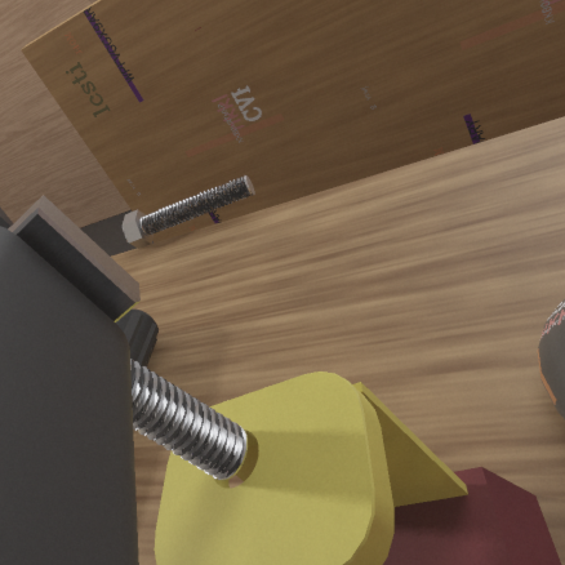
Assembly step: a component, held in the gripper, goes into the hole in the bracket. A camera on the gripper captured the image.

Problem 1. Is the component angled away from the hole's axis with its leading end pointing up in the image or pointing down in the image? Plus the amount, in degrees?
Up, 8°
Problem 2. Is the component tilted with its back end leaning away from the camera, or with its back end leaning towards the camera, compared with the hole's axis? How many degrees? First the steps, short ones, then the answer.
Leading end at (229, 452)
30 mm back along its center line: (147, 402)
If it were straight, that would be at (157, 392)
The difference has a component of 3.7 px away from the camera
At about 2.01 px/mm, that's 3.7 / 2.01 = 1.8 mm
Its back end leans asin(1.8 / 30) = 3° that way, so its leading end points towards the camera
Answer: Away, 3°
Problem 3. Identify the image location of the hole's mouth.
(234, 457)
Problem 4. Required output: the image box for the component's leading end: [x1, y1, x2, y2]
[212, 427, 247, 479]
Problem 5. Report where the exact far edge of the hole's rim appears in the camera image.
(218, 444)
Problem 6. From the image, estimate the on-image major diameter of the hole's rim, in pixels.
62 px
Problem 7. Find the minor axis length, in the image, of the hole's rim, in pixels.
42 px
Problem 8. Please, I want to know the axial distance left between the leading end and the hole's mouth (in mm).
2.4 mm
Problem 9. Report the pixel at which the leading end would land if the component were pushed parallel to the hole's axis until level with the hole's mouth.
(235, 457)
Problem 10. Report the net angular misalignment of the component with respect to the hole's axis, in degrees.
8°
